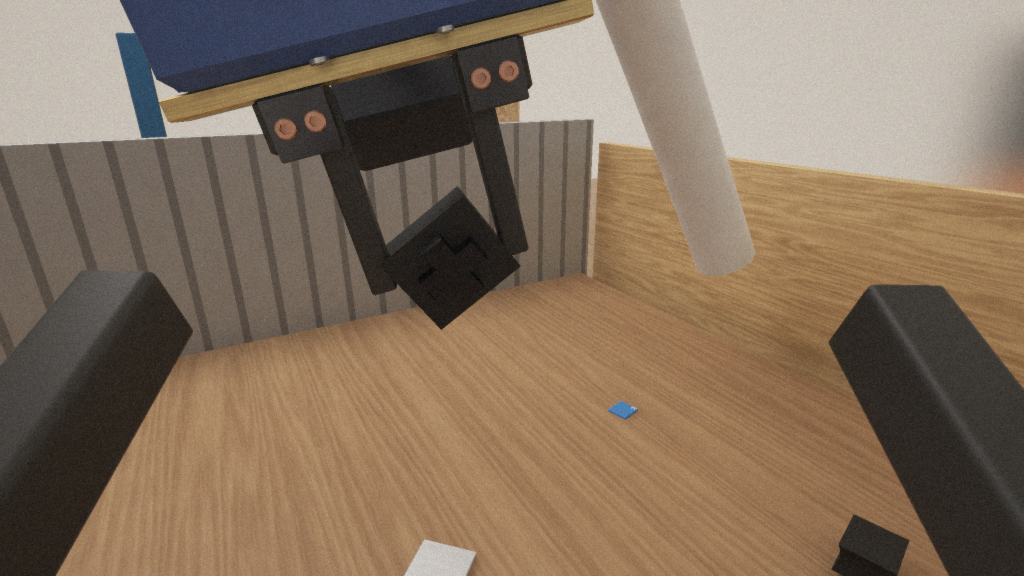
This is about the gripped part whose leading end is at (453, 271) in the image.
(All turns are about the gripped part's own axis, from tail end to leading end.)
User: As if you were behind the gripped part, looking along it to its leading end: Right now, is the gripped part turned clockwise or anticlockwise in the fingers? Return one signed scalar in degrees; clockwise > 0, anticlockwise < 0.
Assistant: 23.8
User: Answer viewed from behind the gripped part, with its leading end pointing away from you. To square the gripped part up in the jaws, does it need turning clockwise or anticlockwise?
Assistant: anticlockwise
